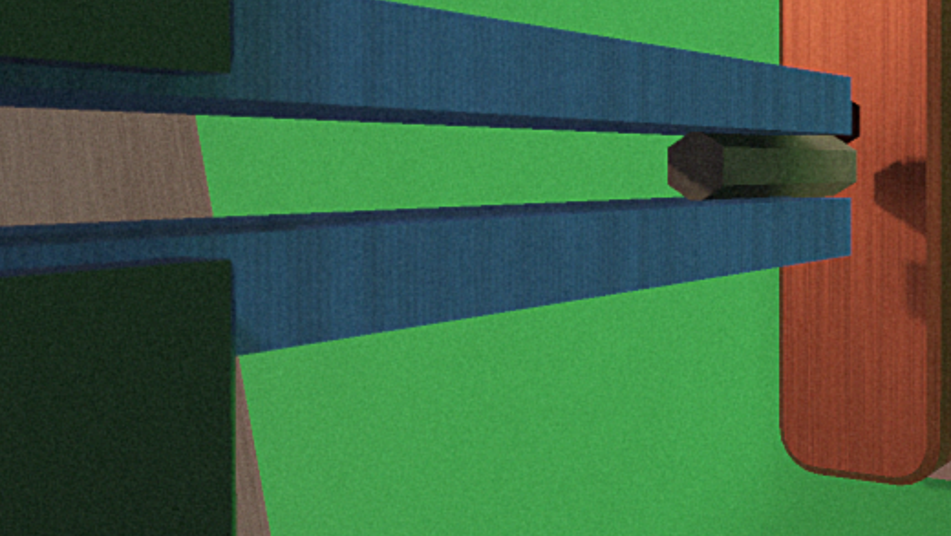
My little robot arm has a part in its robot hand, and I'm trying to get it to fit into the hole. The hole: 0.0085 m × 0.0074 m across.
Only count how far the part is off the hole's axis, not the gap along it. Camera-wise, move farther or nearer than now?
Farther

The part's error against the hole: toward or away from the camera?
Toward

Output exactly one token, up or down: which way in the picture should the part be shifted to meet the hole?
up
